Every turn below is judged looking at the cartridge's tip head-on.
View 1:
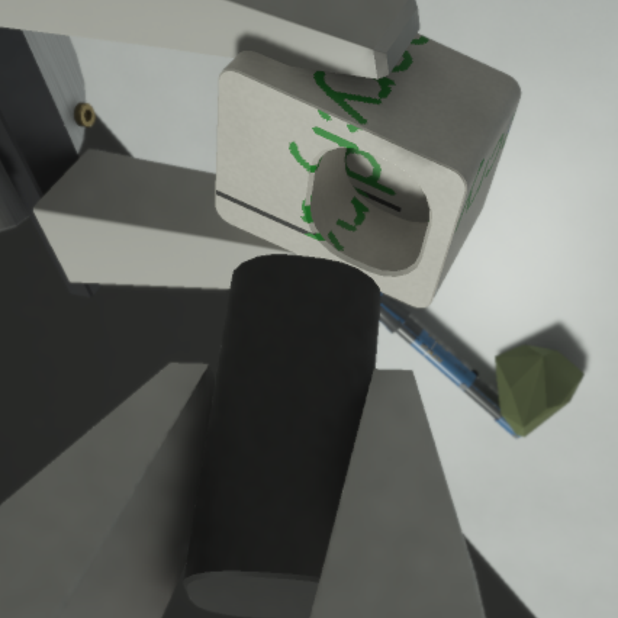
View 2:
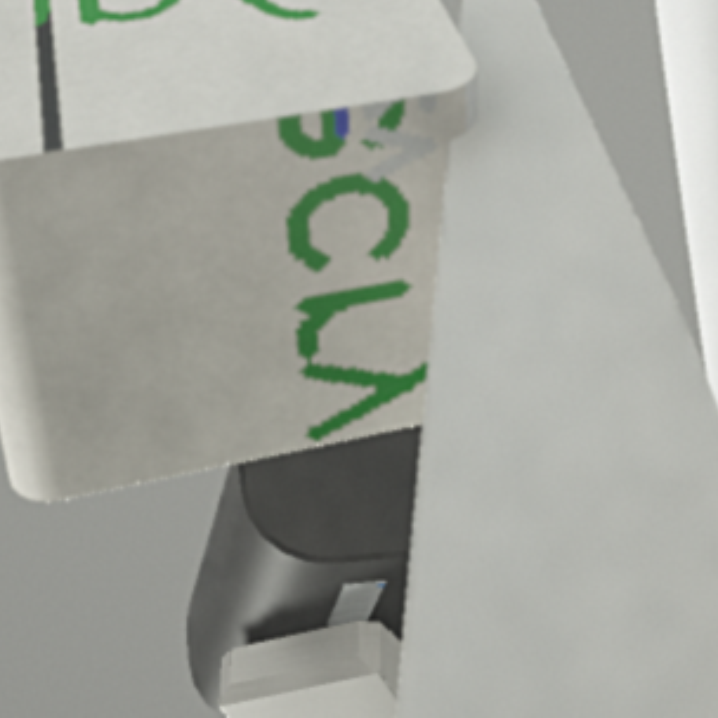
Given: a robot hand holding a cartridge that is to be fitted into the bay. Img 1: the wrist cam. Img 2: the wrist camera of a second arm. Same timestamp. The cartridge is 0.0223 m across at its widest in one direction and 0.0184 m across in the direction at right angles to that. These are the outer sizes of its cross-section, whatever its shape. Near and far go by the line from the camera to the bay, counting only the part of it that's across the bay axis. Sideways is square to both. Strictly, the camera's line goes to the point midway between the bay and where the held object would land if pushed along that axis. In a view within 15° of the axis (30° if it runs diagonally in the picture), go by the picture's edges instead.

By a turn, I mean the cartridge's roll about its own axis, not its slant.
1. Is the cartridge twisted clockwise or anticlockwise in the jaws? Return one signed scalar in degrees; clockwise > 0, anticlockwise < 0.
-10
